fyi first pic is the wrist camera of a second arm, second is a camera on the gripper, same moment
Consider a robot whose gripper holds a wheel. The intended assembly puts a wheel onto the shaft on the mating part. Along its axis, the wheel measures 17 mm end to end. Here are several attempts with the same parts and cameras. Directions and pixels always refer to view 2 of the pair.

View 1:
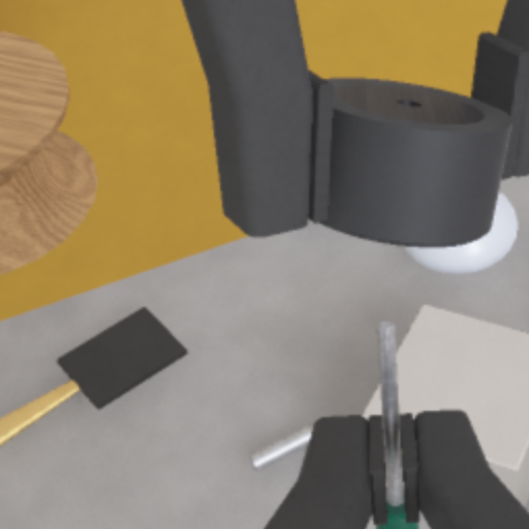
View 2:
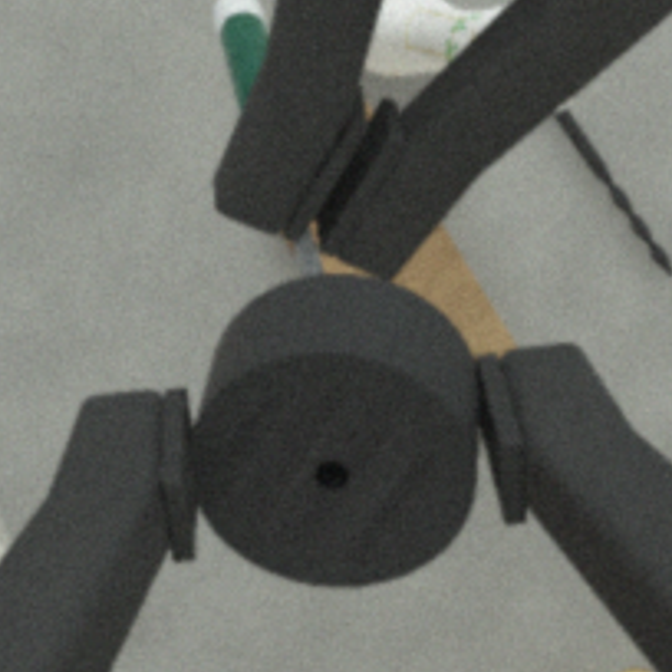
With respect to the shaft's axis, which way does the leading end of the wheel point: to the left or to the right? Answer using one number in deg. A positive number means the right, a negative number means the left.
14

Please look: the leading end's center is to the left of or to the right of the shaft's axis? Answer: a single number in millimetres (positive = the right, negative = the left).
0

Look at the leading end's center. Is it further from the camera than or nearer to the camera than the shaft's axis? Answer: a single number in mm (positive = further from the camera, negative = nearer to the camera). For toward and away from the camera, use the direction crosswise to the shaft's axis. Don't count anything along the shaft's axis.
-3
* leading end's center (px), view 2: [345, 387]
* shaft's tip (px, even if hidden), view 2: [325, 318]

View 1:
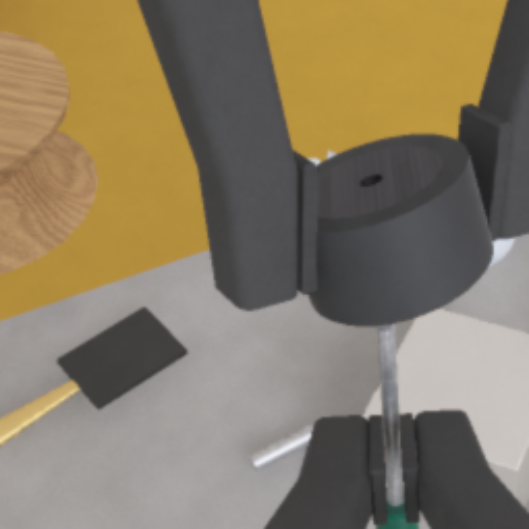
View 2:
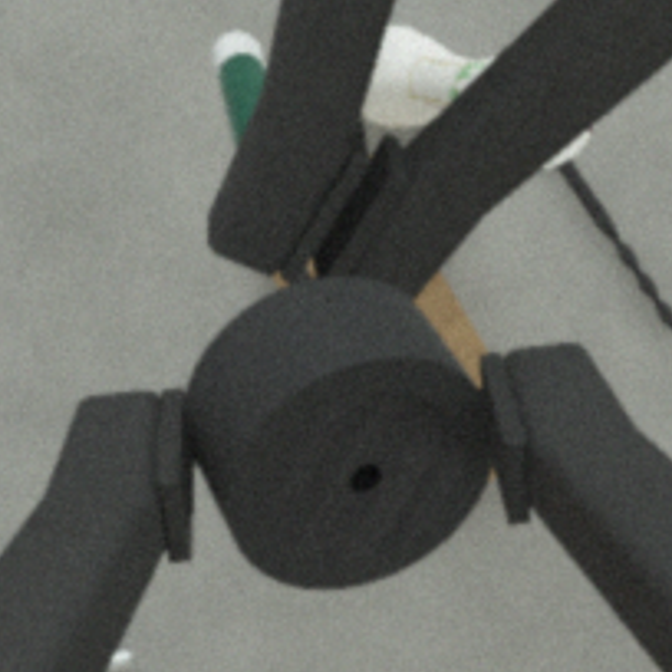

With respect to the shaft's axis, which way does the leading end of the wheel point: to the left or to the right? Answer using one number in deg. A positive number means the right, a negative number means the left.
-11

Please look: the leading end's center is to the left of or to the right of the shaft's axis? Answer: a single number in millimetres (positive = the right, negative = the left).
-2

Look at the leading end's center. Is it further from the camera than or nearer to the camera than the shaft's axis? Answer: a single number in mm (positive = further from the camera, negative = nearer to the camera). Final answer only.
-2
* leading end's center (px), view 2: [311, 389]
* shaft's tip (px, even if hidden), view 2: [322, 361]

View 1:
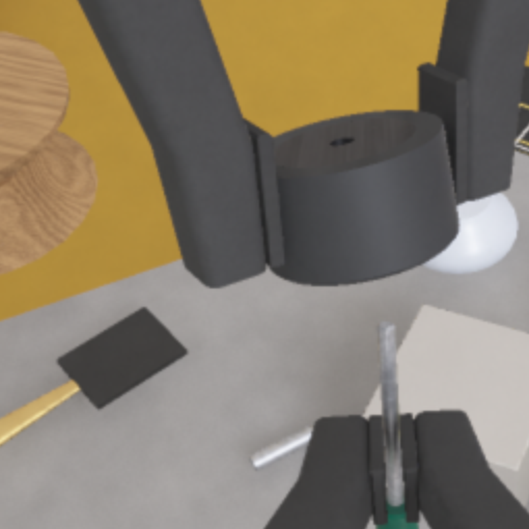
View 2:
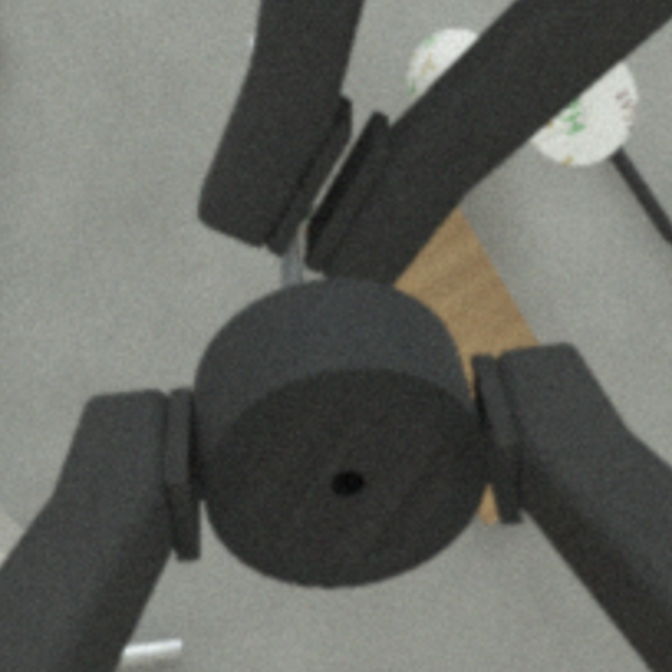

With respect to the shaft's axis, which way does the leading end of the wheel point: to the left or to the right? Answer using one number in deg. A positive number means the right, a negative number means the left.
-4

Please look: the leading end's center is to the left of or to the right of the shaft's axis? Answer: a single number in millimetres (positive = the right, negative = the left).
3

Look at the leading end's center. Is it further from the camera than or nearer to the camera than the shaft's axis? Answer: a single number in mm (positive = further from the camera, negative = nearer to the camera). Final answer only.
0
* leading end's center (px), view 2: [327, 386]
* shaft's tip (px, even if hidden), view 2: [295, 328]

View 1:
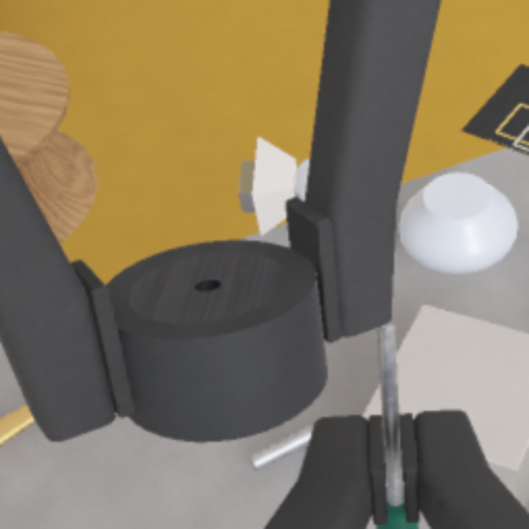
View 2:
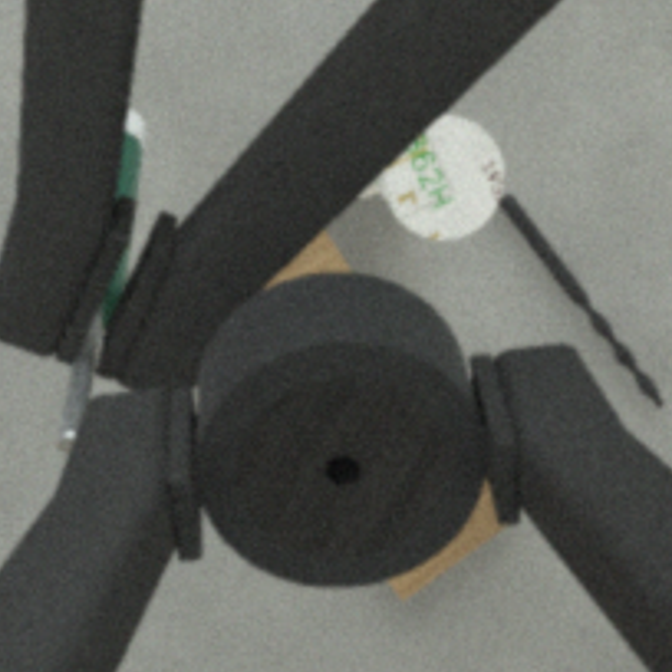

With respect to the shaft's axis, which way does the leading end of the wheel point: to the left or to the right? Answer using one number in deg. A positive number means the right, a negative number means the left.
-1

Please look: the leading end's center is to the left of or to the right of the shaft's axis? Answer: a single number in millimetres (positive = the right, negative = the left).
30

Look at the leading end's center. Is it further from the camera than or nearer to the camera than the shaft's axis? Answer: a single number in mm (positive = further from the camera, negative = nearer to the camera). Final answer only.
-10
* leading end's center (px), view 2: [332, 389]
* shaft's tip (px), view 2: [70, 445]

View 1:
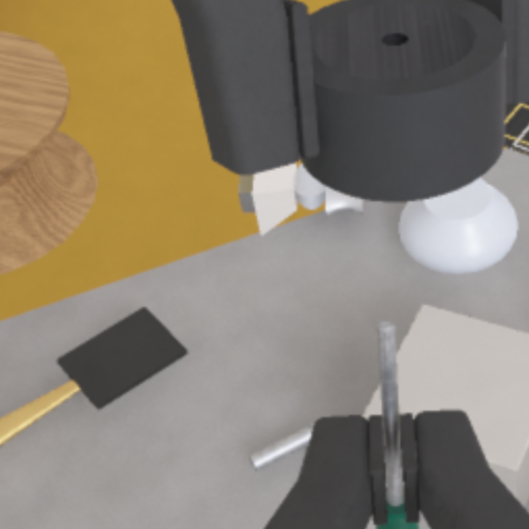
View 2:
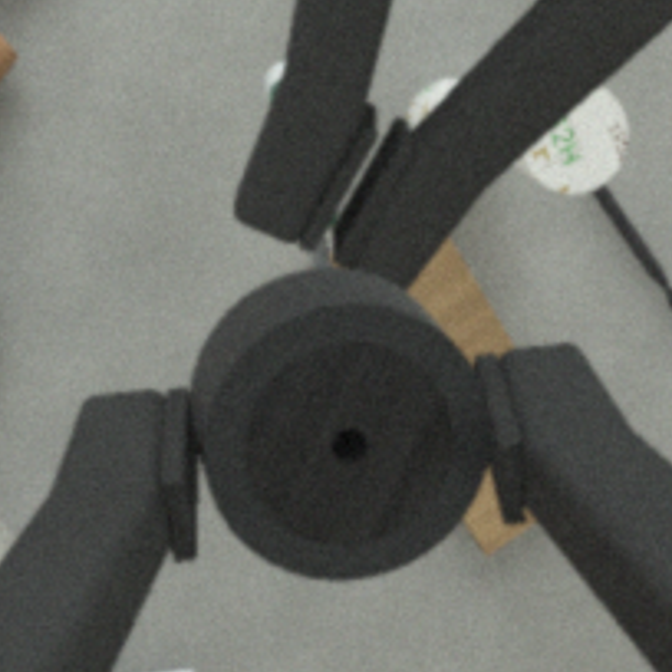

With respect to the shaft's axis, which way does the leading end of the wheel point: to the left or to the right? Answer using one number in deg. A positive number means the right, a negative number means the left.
-7

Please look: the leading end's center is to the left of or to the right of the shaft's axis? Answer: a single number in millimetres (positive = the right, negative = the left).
-3

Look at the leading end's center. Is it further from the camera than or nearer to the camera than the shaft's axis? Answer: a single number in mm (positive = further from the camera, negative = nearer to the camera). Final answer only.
-3
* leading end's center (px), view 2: [323, 397]
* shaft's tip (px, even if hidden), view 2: [329, 311]

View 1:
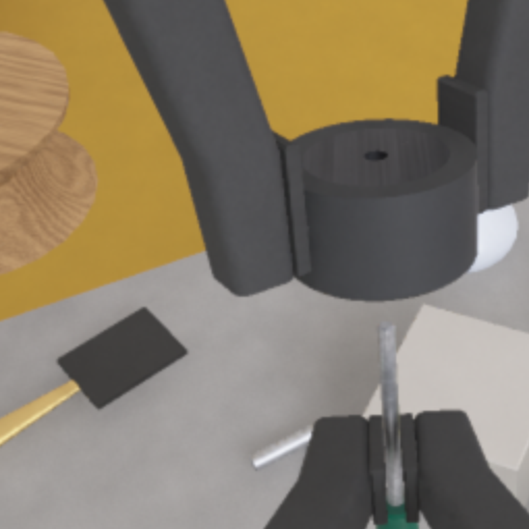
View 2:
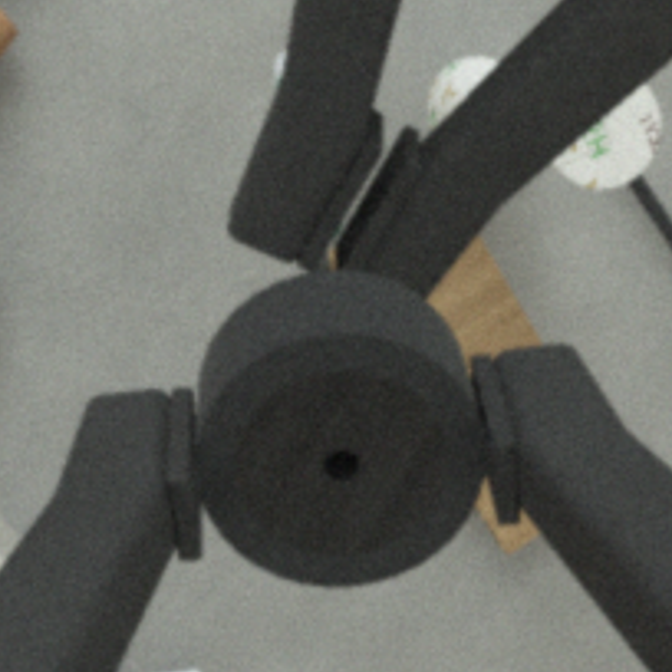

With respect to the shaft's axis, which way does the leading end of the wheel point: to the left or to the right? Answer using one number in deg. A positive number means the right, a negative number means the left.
0

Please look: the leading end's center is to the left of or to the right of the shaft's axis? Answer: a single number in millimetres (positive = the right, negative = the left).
0

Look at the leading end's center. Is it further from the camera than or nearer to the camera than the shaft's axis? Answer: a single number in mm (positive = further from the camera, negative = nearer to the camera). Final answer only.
0
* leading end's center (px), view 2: [333, 390]
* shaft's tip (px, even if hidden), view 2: [327, 342]
